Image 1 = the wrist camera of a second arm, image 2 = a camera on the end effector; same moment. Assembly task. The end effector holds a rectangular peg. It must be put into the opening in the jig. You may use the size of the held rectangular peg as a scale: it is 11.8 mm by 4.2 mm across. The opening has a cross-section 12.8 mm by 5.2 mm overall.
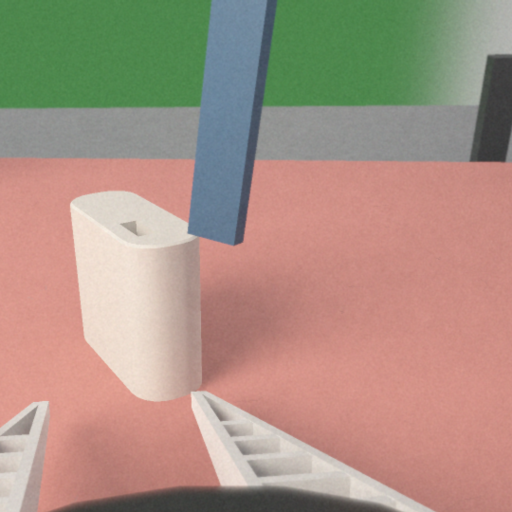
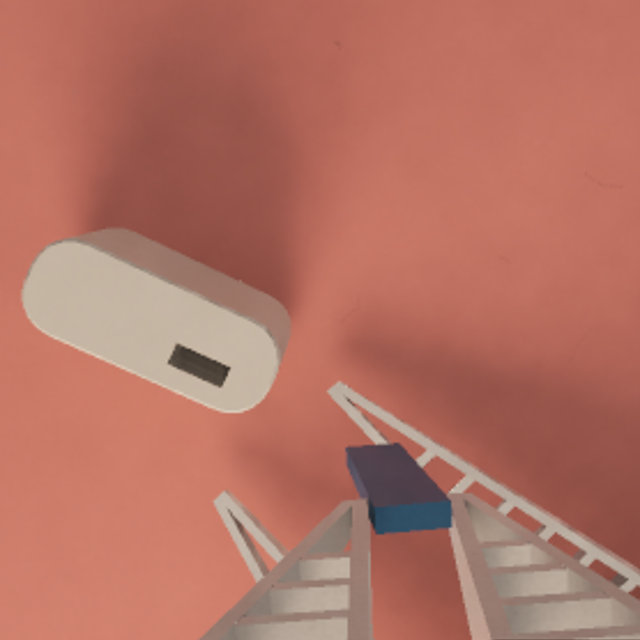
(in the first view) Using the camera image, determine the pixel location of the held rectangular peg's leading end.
(214, 237)
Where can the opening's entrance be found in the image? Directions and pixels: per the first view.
(137, 228)
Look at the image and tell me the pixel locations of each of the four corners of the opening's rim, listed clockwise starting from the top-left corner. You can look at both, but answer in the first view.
(119, 223), (136, 220), (155, 232), (138, 236)
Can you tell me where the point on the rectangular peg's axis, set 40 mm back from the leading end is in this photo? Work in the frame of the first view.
(239, 38)
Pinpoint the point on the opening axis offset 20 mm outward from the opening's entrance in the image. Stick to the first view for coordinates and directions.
(132, 154)
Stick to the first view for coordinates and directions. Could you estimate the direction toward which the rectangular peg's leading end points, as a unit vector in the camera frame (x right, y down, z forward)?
[-0.09, 0.91, 0.41]
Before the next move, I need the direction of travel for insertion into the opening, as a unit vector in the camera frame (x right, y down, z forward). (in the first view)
[0.04, 0.88, 0.47]
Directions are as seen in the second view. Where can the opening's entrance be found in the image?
(199, 365)
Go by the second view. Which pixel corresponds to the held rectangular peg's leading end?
(373, 454)
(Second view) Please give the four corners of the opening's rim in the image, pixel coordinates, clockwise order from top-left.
(176, 342), (231, 367), (221, 388), (167, 364)
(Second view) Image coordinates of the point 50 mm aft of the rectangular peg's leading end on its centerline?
(397, 491)
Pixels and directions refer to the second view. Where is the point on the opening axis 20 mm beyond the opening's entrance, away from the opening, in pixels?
(185, 383)
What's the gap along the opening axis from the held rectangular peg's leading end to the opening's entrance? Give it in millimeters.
9.6 mm
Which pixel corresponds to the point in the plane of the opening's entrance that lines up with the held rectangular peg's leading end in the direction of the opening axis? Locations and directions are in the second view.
(372, 443)
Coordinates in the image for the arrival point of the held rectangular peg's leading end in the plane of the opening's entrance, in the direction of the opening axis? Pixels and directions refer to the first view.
(215, 278)
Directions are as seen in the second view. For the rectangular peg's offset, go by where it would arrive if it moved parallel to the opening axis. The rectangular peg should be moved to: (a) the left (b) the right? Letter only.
a
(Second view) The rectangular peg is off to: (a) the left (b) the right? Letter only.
b
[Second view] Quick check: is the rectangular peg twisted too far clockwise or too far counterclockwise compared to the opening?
counterclockwise
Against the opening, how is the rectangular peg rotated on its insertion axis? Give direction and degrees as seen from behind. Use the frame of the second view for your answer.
Anticlockwise 29°
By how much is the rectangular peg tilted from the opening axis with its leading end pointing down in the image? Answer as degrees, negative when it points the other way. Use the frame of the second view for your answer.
7
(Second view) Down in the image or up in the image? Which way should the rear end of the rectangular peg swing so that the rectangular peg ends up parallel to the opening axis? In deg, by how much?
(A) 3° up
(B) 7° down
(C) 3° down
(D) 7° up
B
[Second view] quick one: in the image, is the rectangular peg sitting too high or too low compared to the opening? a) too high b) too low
b
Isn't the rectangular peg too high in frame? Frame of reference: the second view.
No
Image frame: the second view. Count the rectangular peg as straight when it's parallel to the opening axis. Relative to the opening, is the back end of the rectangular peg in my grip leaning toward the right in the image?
Yes
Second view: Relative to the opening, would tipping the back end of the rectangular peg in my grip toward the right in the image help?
No
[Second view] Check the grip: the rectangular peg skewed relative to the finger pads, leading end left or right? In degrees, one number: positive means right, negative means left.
-5
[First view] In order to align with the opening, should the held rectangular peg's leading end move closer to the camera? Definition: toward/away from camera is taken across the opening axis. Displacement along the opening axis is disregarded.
No
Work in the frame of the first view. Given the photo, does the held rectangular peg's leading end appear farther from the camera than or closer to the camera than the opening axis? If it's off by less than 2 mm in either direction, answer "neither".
Closer
